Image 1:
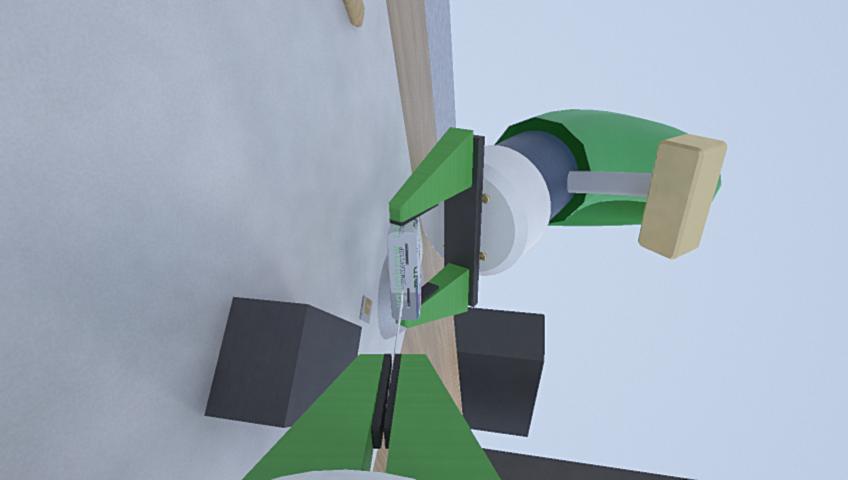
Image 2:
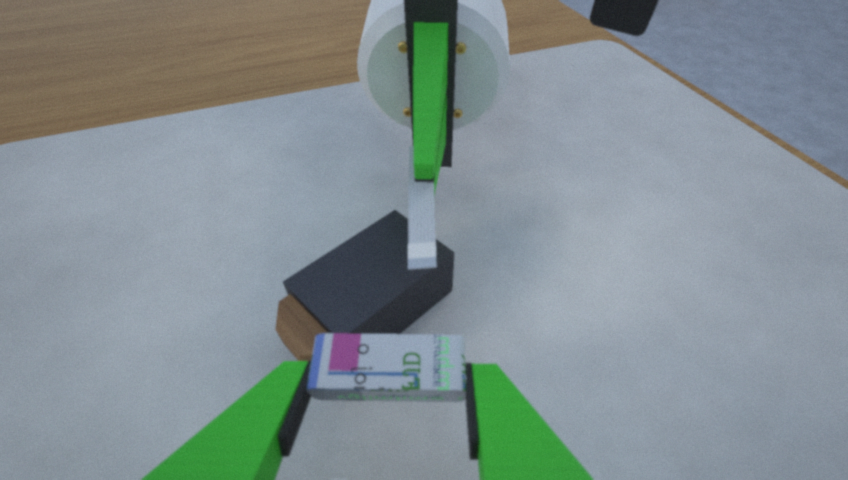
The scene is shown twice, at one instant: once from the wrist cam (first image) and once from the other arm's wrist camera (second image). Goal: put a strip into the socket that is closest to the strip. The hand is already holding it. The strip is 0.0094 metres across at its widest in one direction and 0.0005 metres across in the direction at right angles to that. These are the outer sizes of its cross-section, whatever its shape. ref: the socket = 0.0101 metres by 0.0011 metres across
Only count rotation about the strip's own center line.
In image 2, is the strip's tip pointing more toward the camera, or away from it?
toward

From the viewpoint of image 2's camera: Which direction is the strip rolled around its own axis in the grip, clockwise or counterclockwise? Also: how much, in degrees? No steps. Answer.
counterclockwise, 6°
